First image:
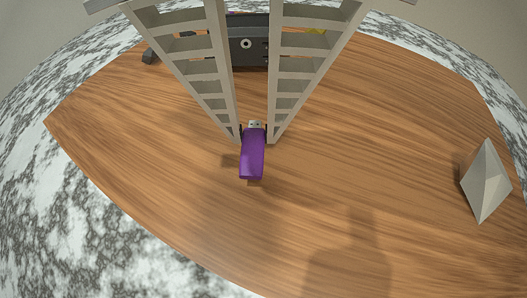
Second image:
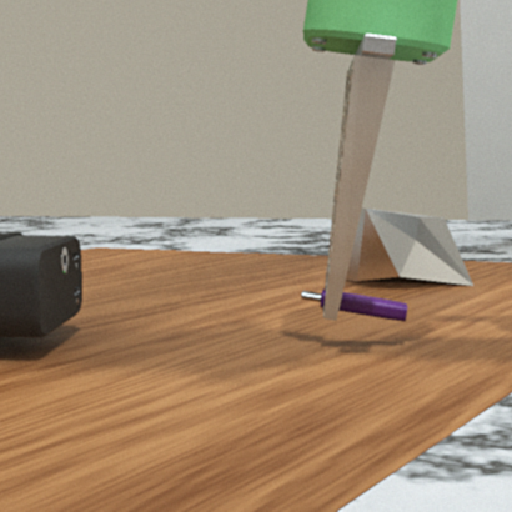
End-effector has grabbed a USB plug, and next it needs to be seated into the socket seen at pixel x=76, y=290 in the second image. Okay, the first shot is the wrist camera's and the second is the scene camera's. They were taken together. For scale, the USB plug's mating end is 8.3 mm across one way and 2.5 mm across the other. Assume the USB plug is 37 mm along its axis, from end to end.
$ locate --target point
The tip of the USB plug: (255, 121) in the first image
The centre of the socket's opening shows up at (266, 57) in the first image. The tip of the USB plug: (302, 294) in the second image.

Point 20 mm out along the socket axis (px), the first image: (266, 67)
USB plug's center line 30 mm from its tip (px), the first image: (251, 166)
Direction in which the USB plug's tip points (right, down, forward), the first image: [0.05, -0.87, 0.49]
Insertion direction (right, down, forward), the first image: [0.02, -0.78, 0.62]
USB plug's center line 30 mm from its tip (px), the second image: (386, 309)
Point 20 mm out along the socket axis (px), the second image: (126, 291)
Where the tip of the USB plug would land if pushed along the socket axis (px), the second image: (73, 293)
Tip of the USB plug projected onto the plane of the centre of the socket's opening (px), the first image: (259, 57)
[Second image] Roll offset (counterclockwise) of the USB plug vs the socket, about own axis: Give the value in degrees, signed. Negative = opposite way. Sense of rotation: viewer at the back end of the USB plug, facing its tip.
0.0
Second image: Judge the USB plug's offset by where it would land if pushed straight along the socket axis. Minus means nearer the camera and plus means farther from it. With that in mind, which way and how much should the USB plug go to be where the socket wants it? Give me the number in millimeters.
+6 mm
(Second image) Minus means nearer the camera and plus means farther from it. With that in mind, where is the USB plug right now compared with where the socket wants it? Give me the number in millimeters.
-6 mm
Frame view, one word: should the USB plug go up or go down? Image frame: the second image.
up
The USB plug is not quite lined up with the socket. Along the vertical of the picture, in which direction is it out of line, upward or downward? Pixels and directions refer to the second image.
Downward
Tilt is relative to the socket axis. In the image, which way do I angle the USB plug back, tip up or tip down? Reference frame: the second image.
Tip down
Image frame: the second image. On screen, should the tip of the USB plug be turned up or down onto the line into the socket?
down
